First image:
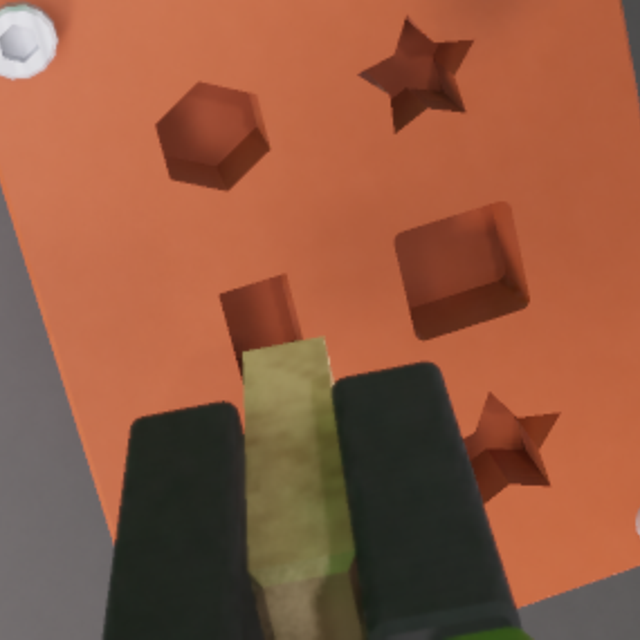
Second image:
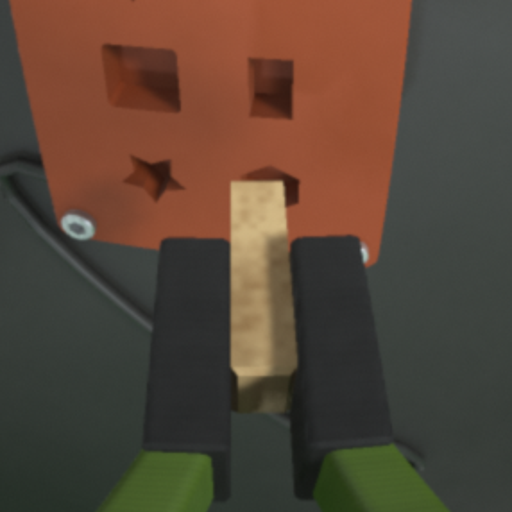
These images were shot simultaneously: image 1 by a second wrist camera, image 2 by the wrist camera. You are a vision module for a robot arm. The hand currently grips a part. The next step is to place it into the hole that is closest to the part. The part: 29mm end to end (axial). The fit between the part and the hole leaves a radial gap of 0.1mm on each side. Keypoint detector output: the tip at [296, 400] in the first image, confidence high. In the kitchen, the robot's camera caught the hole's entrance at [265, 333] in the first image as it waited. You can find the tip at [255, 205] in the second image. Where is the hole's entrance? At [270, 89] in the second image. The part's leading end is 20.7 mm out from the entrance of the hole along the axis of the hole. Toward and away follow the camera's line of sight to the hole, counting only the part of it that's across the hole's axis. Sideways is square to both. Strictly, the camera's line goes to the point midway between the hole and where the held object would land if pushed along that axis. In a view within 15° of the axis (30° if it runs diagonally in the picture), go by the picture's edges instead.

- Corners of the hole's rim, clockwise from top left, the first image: [218, 294], [286, 272], [311, 372], [245, 393]
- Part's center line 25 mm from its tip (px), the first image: [316, 601]
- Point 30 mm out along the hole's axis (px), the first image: [343, 519]
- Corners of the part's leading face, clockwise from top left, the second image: [236, 181], [276, 181], [273, 227], [235, 228]
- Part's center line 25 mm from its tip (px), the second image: [261, 363]
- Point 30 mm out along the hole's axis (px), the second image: [241, 227]
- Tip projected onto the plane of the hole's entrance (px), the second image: [273, 116]
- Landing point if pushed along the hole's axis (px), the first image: [249, 289]
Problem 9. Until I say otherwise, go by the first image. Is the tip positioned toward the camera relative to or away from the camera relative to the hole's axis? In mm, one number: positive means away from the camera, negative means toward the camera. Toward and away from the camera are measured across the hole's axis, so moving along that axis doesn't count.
-5.3
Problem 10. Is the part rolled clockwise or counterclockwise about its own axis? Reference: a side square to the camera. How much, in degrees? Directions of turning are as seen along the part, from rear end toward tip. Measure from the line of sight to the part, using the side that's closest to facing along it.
Counterclockwise, 6°
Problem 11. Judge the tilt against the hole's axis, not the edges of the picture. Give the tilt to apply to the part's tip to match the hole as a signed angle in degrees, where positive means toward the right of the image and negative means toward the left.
-9°
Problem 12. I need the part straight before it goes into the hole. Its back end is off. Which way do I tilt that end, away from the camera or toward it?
Away from the camera.
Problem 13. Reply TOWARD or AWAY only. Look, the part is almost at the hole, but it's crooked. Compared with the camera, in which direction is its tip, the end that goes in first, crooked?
AWAY
